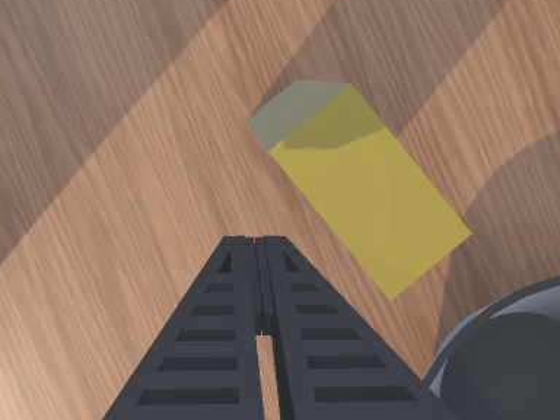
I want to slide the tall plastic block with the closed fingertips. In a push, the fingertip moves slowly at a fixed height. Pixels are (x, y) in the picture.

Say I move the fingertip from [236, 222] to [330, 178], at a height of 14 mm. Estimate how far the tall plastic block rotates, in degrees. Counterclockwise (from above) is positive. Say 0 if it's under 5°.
38
